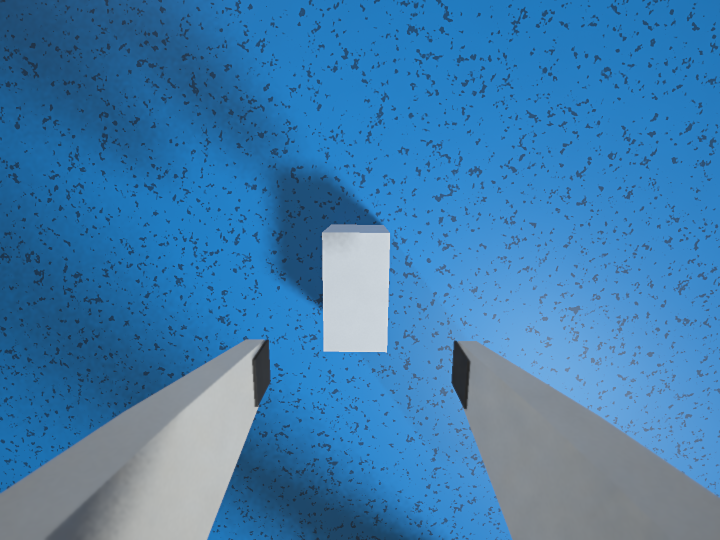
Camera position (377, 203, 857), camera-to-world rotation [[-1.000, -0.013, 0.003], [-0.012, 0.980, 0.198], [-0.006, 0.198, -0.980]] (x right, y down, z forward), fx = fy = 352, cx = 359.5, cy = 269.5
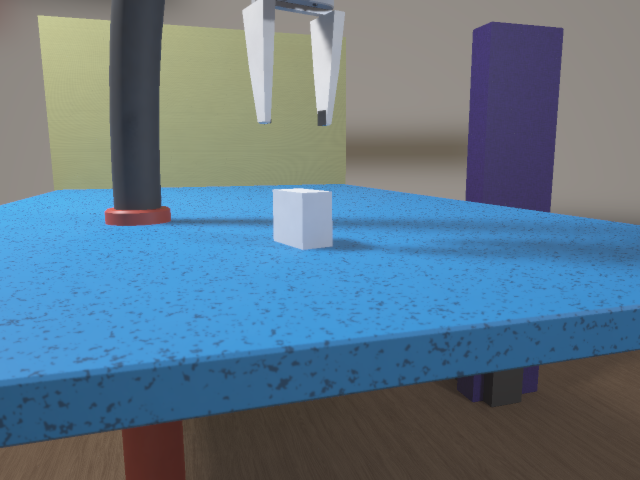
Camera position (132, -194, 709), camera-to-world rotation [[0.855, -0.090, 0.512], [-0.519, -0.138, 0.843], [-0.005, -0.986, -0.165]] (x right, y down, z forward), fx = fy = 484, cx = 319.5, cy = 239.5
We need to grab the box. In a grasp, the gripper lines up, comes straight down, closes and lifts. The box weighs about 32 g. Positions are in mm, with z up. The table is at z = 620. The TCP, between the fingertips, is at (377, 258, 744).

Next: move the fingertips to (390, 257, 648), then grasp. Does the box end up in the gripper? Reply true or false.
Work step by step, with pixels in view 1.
Open fingertips: (287, 289) and (390, 289)
Their height above the table: 28 mm
Way in: clear.
The fingers overlap it by 28 mm from their tips.
Width at the pads: 34 mm
Once gripped, the pads press on it head-on.
Weight: about 32 g
Center of mass: (356, 282), 5 mm horizontally from the middle of where it's gripped
The pads can hold that.
Answer: true

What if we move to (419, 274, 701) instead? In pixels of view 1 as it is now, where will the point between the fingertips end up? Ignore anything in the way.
(272, 352)

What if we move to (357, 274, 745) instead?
(417, 405)
